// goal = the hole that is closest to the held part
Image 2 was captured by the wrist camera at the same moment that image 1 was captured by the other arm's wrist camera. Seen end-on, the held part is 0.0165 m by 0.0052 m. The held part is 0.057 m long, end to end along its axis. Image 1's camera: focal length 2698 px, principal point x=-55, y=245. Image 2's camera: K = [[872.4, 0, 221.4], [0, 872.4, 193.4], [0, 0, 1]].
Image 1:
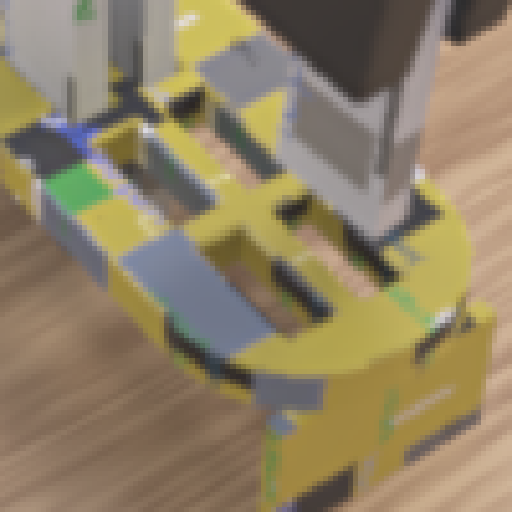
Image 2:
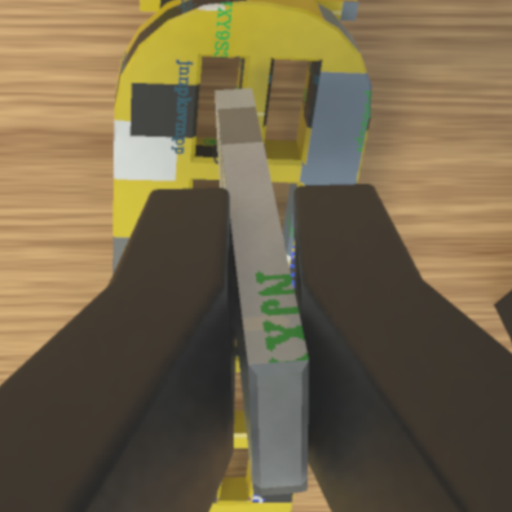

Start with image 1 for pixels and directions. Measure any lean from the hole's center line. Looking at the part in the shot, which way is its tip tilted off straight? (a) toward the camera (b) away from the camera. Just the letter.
b

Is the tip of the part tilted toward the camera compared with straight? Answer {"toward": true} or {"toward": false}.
{"toward": false}

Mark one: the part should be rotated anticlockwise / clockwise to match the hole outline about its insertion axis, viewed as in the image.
clockwise

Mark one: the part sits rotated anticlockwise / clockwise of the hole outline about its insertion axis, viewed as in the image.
anticlockwise

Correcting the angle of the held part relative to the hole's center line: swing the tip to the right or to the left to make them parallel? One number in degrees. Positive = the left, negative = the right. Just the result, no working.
-3

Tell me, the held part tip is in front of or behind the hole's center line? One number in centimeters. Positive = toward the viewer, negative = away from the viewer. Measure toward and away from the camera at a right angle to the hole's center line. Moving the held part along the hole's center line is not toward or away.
0.2

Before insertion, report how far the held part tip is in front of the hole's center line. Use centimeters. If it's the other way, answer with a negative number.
0.2

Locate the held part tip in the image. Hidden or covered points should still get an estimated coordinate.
x=338, y=192

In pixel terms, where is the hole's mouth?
x=336, y=240

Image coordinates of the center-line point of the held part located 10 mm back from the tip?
x=348, y=135

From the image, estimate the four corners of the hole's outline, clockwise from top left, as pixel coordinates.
x=270, y=208, x=312, y=187, x=404, y=273, x=362, y=296

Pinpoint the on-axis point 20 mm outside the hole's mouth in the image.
x=347, y=123

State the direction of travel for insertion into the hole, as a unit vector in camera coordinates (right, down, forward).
[0.04, 0.68, 0.73]

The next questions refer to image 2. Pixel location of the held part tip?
x=235, y=139

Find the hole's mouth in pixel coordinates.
x=219, y=111

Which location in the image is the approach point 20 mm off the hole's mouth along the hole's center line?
x=229, y=183

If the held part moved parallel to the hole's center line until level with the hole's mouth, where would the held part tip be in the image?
x=229, y=105

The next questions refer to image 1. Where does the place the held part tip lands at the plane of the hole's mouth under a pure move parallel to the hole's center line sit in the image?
x=333, y=251
